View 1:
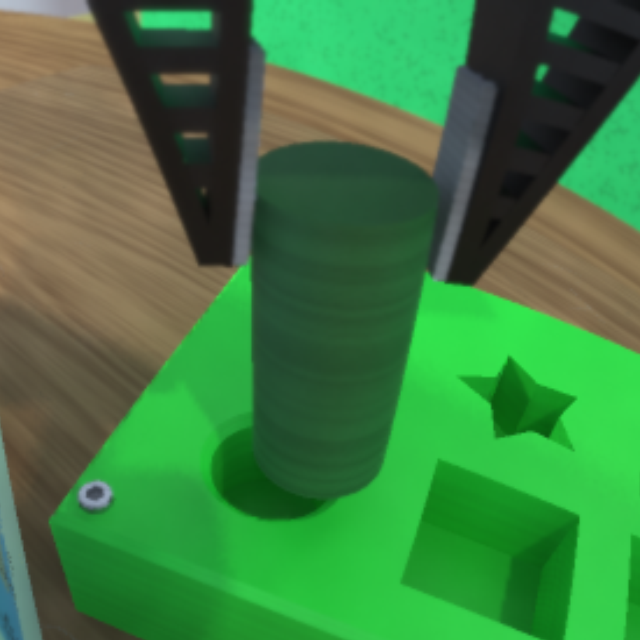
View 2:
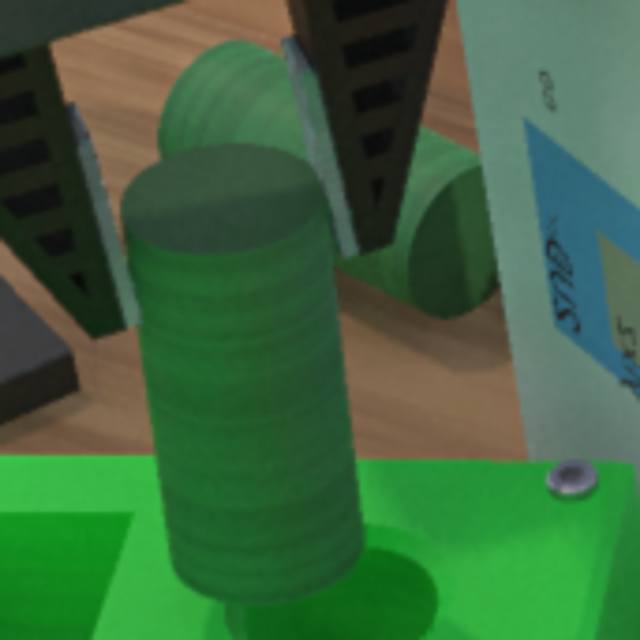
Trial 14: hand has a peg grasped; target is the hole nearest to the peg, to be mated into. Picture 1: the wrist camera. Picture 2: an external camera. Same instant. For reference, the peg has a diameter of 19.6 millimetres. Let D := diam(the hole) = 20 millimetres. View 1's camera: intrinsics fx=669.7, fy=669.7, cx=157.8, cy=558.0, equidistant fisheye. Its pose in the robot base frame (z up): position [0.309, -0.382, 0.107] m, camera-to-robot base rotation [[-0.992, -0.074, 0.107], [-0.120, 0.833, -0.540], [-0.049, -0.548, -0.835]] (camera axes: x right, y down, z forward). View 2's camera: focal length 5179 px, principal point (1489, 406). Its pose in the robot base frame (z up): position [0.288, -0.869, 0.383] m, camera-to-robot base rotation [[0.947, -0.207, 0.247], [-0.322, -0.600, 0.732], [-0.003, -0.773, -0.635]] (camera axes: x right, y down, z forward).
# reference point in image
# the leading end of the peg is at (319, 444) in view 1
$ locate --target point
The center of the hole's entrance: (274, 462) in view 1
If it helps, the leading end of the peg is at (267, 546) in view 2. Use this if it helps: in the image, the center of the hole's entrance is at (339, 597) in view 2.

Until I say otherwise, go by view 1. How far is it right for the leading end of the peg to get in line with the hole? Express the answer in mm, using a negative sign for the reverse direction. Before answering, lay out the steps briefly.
Leading end at (319, 444), hole at (274, 462)
Gap along the axis ≈ 6.9 mm
Pushed straight in, it lands at (312, 475)
Its miss has a component of 40.0 px right
Scale that way ≈ 6.46 px/mm
Offset = 40.0 / 6.46 = 6.2 mm
Final answer: -6.2

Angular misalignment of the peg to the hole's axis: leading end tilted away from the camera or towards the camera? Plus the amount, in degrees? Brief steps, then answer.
Leading end at (319, 444)
30 mm back along its center line: (336, 274)
If it were straight, that would be at (350, 269)
The difference has a component of 7.0 px towards the camera
At about 4.42 px/mm, that's 7.0 / 4.42 = 1.6 mm
Its rear end leans asin(1.6 / 30) = 3° that way, so its leading end points away from the camera
Final answer: away, 3°

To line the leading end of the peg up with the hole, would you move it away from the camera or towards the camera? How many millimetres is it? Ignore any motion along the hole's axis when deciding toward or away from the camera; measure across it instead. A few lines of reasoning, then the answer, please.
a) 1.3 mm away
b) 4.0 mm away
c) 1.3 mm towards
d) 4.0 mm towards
View 1: leading end at (319, 444), hole at (274, 462)
View 2: leading end at (267, 546), hole at (339, 597)
Let g be the gap along the axis, d the offset away from view 1's camera, and s the offset to the right in view 1
s ≈ 6.2 mm
In view 1 it looks 3.5 mm out along the axis: 0.67 g + 0.74 d - 0.03 s = 3.5
In view 2 it looks 6.5 mm out along the axis: 0.76 g - 0.64 d + 0.06 s = 6.5
Solving: g = 7.0 mm, d = -1.3 mm
Final answer: a

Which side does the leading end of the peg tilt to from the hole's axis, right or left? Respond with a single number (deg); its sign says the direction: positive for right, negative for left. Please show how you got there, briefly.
Leading end at (319, 444)
30 mm back along its center line: (336, 274)
If it were straight, that would be at (350, 269)
The difference has a component of 12.7 px left
At about 8.76 px/mm, that's 12.7 / 8.76 = 1.4 mm
Its rear end leans asin(1.4 / 30) = 3° that way, so its leading end points right
Final answer: +3
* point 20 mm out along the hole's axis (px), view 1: (286, 363)
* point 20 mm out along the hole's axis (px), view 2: (310, 448)
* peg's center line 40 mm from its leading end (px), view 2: (225, 219)
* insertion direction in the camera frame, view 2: [0.00, 0.77, 0.63]
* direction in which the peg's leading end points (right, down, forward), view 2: [-0.03, 0.81, 0.59]
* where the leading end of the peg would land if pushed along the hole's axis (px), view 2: (278, 597)

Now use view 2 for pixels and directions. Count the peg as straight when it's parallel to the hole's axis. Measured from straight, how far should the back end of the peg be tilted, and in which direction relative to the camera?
3°, toward the camera

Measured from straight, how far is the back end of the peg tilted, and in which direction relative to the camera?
3°, away from the camera
